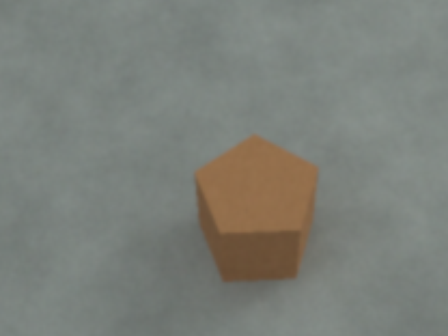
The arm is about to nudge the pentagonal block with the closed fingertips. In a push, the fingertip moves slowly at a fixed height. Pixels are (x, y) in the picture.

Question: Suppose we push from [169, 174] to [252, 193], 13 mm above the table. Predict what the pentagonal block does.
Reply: It slides, and turns clockwise by about 40° (seen from above).

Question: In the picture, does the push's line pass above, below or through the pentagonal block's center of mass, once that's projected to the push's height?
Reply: Above it

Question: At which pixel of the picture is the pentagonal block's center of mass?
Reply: [257, 212]
